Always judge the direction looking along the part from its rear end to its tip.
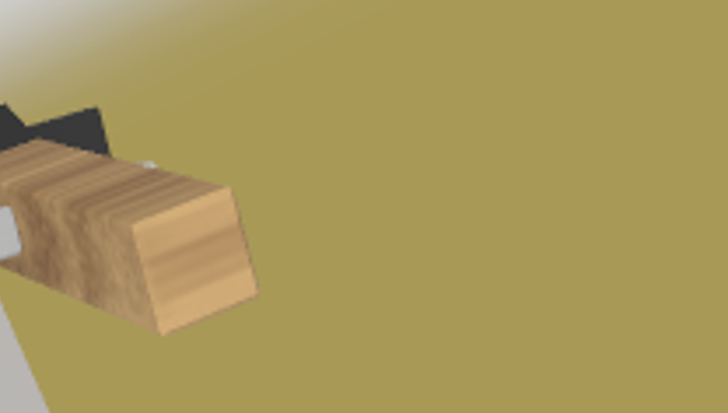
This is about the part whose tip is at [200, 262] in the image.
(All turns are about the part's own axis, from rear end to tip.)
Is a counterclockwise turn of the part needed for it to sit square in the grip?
Yes
